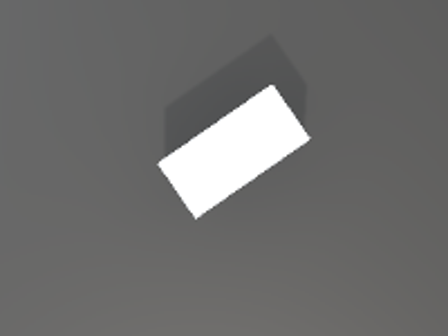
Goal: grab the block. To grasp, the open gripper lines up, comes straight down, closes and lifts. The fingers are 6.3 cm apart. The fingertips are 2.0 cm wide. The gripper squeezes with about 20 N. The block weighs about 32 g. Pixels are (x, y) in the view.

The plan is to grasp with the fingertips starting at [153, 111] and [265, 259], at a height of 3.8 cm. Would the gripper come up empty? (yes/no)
yes
